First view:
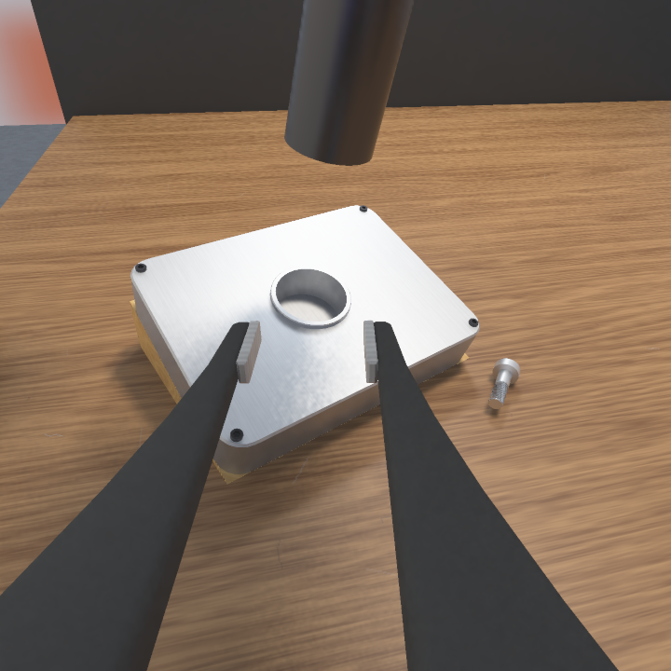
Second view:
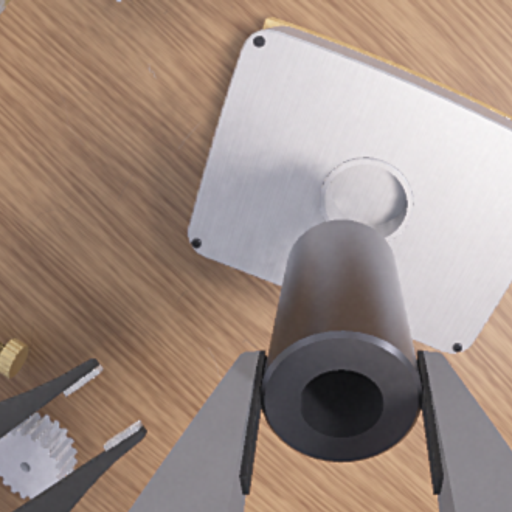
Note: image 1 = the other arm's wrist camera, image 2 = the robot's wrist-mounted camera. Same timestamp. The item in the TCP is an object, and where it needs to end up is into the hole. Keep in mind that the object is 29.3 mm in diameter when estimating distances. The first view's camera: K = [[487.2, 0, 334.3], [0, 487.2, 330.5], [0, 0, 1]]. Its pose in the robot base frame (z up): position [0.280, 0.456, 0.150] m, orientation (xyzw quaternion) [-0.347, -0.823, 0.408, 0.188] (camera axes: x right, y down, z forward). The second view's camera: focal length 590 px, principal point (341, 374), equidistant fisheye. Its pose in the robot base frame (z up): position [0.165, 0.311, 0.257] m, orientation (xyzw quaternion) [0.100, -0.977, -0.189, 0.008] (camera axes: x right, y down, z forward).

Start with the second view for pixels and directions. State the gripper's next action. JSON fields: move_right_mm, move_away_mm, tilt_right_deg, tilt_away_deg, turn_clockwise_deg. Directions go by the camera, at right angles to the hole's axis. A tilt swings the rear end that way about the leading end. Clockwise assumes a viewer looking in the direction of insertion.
{"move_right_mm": 1.7, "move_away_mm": 5.5, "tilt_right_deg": -6, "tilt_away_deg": 6, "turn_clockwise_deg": 0}
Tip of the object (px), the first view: (329, 145)
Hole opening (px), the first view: (311, 294)
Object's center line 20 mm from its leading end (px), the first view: (342, 79)
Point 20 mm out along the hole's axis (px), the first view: (319, 259)
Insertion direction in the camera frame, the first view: [-0.19, 0.63, 0.76]
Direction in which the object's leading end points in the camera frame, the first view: [-0.21, 0.73, 0.65]
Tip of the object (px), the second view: (341, 271)
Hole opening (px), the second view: (366, 203)
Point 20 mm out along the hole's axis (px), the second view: (360, 224)
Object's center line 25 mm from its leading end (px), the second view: (341, 315)
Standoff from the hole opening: 67 mm
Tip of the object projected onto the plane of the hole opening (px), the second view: (365, 189)
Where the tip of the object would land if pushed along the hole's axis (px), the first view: (300, 287)
